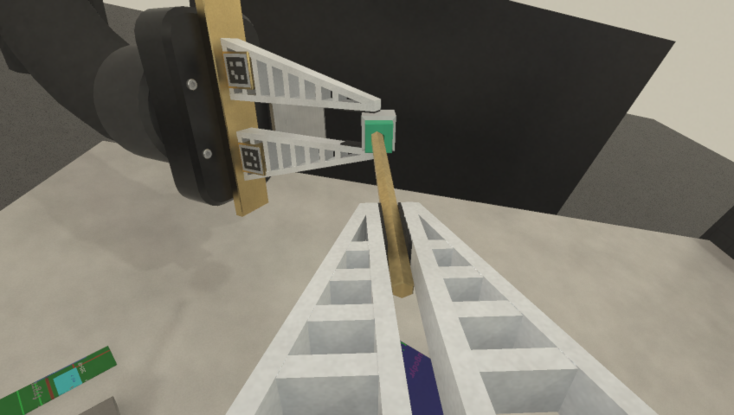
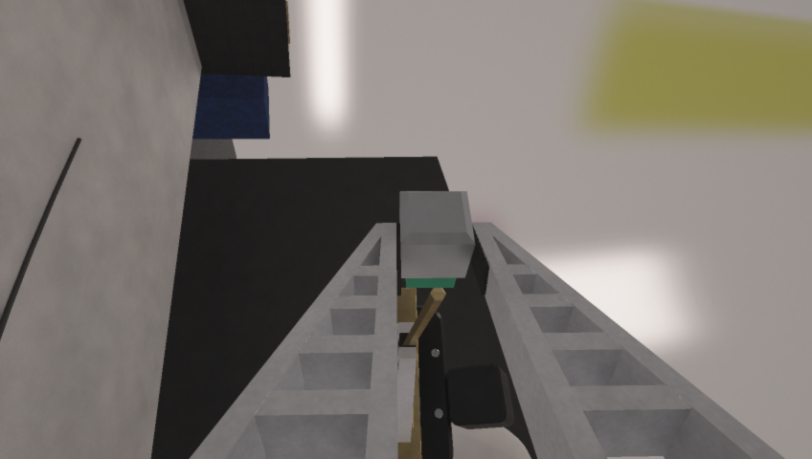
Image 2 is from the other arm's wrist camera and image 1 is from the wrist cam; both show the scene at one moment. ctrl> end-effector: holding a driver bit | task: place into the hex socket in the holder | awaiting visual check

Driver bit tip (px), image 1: (376, 137)
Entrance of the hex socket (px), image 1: (378, 138)
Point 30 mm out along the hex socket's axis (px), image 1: (380, 162)
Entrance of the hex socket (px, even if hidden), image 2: (428, 269)
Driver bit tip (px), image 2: (438, 293)
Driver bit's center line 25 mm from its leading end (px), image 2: (421, 321)
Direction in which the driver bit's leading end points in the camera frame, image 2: [0.15, -0.53, -0.83]
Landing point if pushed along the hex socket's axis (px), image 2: (442, 272)
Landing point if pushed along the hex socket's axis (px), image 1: (376, 129)

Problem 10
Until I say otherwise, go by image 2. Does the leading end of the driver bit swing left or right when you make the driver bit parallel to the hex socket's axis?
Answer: Left

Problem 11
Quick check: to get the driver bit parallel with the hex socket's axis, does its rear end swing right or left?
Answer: Right

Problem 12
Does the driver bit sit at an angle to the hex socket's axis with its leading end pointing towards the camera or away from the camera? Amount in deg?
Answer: 1 deg towards

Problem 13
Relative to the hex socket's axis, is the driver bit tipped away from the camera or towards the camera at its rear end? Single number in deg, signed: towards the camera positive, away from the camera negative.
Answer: -1
